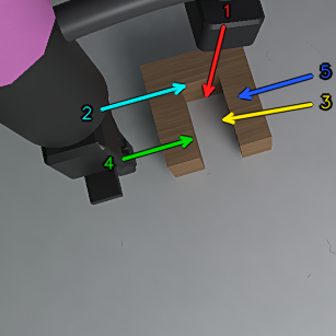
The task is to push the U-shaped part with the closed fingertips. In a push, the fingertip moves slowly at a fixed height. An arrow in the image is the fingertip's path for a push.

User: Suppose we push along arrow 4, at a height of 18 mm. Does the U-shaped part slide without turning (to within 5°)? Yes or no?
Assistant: No
